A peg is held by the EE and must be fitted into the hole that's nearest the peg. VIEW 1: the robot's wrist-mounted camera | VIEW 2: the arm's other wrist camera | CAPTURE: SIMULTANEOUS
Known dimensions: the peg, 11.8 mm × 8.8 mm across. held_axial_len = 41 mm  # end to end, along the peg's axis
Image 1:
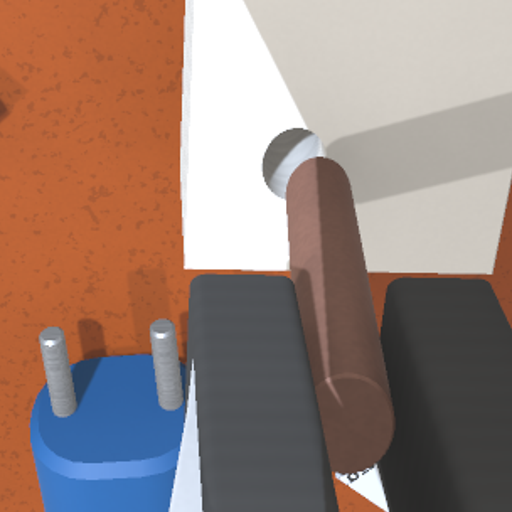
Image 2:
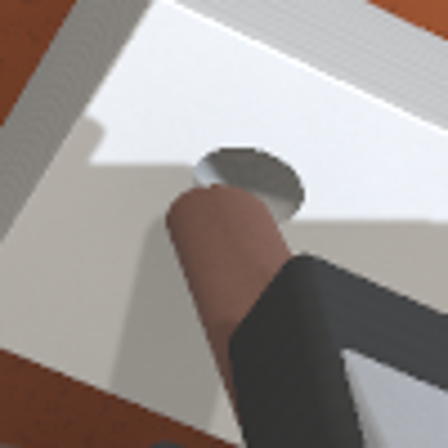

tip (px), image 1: (318, 194)
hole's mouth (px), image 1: (294, 164)
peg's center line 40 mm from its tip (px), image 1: (346, 416)
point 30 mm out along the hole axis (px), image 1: (333, 326)
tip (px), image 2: (220, 223)
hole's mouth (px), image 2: (248, 187)
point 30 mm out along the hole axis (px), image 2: (297, 411)
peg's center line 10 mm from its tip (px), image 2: (247, 286)
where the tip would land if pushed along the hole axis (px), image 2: (216, 200)
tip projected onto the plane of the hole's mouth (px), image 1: (313, 177)
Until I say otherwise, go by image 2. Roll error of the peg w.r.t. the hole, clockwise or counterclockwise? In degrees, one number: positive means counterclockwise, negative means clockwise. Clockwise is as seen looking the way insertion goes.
0
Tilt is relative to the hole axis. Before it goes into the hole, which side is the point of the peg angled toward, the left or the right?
It's angled toward the left.
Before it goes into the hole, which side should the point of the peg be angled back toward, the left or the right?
It should be angled back toward the right.
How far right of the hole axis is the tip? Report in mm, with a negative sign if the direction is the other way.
-3.4
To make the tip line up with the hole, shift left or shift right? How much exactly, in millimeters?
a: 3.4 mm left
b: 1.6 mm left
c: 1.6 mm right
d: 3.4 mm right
d
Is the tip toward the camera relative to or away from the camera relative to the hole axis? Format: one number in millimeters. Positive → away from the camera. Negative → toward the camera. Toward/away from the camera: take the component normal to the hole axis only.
0.8
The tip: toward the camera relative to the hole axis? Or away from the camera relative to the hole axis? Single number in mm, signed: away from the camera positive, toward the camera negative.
0.8
